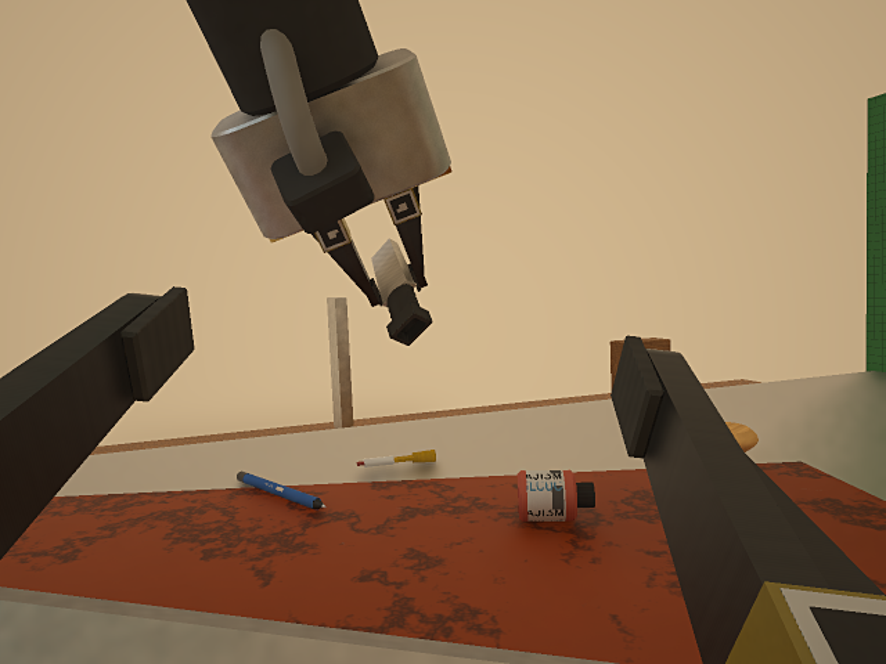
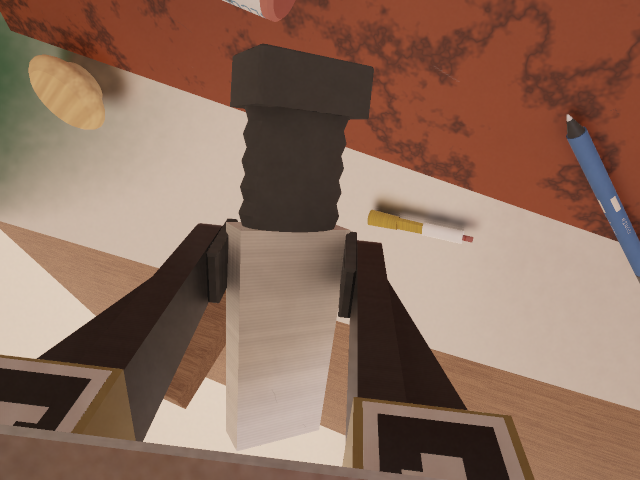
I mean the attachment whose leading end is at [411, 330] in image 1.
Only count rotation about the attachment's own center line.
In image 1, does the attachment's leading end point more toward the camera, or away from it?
toward

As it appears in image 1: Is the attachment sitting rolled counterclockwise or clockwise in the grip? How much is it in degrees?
counterclockwise, 32°
